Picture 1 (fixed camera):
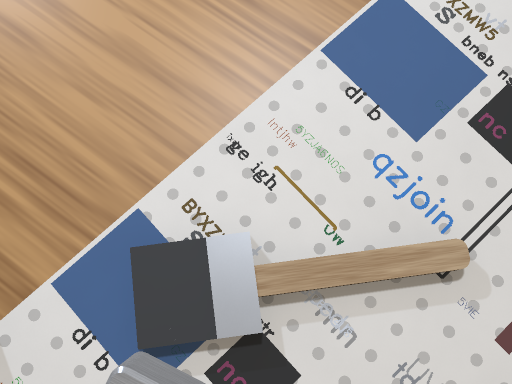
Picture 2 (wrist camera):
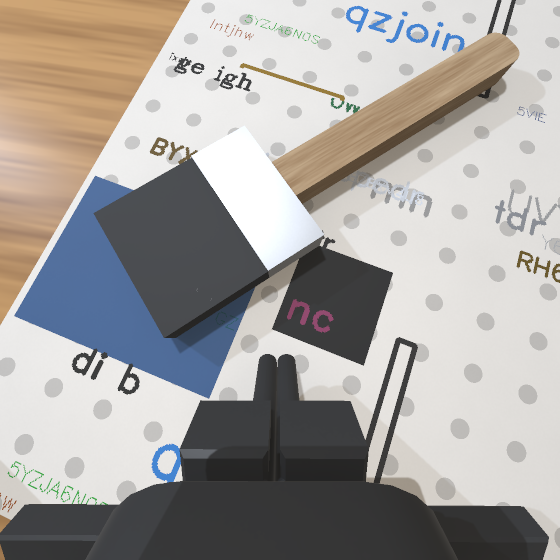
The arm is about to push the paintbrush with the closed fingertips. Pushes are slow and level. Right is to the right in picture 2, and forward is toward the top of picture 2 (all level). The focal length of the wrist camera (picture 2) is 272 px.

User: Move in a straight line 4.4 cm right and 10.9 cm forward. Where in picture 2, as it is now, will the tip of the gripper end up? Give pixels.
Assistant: (376, 123)

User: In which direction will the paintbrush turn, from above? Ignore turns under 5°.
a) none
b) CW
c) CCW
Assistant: c

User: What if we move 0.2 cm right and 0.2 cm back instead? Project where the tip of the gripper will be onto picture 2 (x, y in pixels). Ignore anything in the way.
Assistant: (282, 389)

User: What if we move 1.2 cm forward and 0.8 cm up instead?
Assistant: (276, 351)
